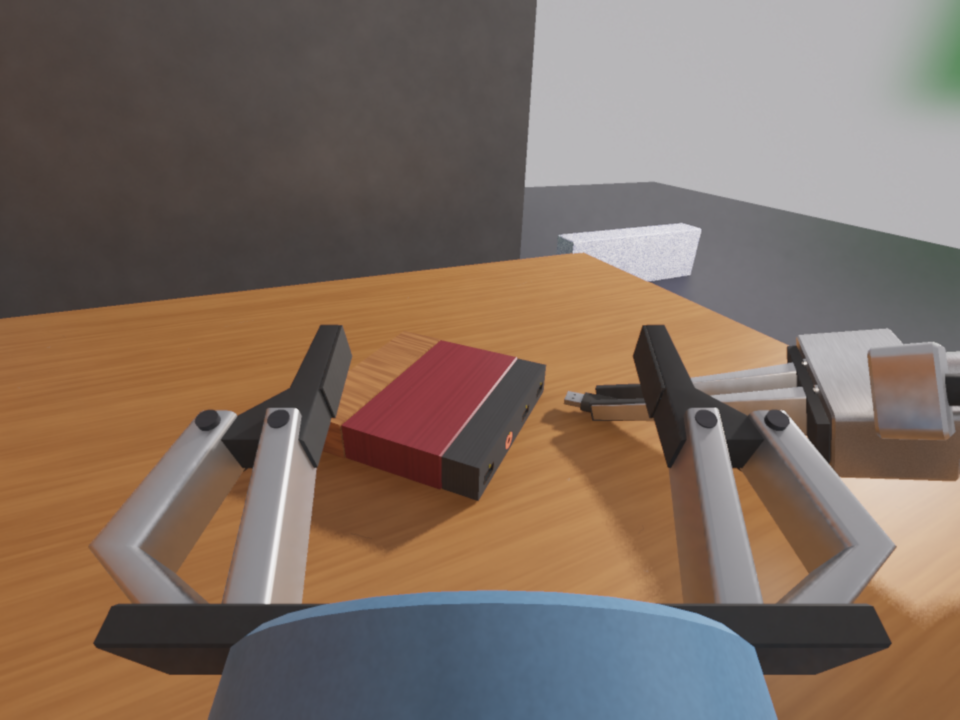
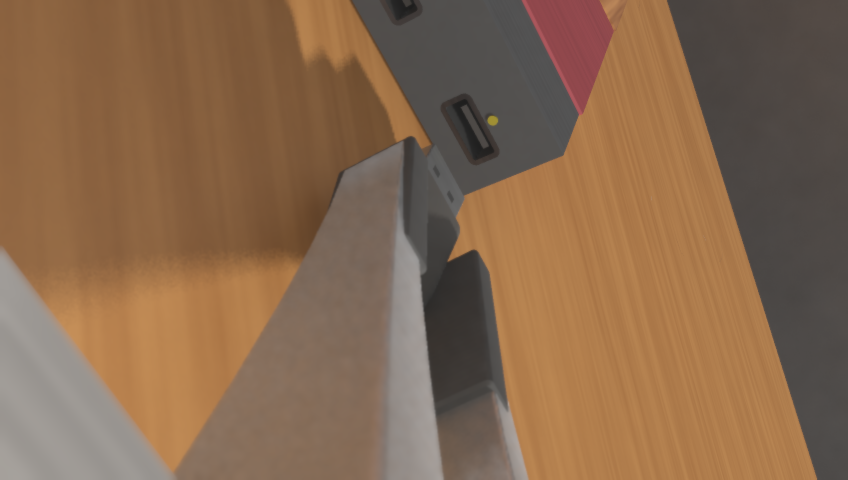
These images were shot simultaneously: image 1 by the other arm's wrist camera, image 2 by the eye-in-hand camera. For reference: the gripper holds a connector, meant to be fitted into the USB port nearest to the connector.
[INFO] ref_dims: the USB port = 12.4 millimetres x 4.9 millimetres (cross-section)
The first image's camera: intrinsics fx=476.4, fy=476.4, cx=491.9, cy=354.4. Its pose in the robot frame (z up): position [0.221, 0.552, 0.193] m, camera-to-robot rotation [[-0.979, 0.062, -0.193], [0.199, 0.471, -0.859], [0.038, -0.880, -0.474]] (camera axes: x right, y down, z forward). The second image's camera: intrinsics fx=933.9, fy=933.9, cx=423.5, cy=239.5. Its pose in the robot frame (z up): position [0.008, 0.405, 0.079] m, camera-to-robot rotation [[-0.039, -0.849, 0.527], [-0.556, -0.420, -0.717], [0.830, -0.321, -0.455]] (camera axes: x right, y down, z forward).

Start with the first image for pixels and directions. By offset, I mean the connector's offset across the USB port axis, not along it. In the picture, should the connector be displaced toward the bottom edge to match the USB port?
No

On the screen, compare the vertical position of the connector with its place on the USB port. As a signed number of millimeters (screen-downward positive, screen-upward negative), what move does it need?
-0.9 mm

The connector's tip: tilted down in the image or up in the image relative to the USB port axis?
Down

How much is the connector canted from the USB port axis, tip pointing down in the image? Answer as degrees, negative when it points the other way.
2

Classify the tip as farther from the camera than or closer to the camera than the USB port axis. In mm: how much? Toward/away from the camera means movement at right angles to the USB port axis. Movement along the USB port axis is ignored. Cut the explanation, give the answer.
Farther, 1.2 mm

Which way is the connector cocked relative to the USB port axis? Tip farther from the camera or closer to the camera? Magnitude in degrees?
0°

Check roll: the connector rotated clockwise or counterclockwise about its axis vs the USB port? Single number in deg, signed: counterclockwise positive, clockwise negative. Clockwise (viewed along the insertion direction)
-1
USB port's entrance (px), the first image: (539, 389)
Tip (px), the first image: (565, 397)
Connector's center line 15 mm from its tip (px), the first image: (586, 401)
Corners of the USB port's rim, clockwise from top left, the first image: (542, 382), (541, 388), (536, 397), (537, 391)
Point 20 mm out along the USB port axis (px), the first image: (566, 396)
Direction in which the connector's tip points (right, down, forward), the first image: [-0.93, -0.17, 0.32]
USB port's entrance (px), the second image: (470, 130)
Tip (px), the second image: (439, 175)
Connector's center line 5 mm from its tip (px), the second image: (433, 186)
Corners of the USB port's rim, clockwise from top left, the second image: (444, 107), (465, 98), (495, 152), (474, 160)
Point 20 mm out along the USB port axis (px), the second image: (444, 171)
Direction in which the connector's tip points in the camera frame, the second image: [0.24, -0.47, 0.85]
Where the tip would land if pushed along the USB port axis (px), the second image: (465, 135)
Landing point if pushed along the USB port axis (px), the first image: (539, 391)
